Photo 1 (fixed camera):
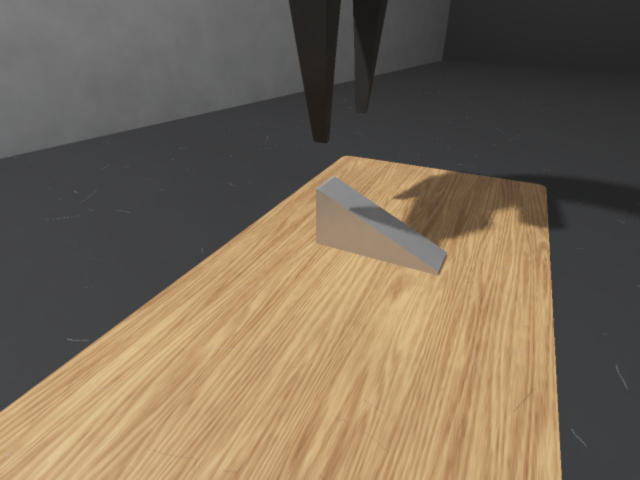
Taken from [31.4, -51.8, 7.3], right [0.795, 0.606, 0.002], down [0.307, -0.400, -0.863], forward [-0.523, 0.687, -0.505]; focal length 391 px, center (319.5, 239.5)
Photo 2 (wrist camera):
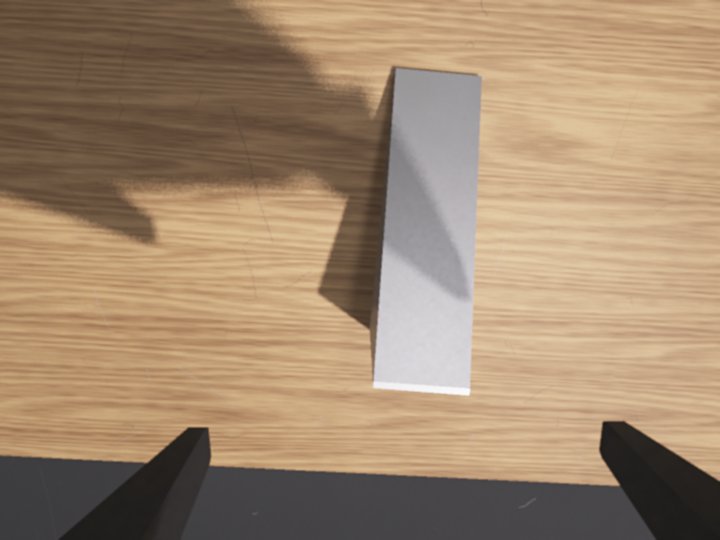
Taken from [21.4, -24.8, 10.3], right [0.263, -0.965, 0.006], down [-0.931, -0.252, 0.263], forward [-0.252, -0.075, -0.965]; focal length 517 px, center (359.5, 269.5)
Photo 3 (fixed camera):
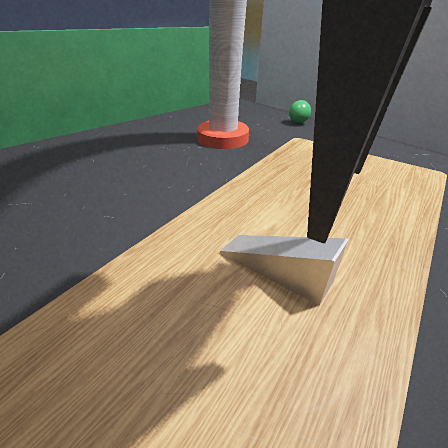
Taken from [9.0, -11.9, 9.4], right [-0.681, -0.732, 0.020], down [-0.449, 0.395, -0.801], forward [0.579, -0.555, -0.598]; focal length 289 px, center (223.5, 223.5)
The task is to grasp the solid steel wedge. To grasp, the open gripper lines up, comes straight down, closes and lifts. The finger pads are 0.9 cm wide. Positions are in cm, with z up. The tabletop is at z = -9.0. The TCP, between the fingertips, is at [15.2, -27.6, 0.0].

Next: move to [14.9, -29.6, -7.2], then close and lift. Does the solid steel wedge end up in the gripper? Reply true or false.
true
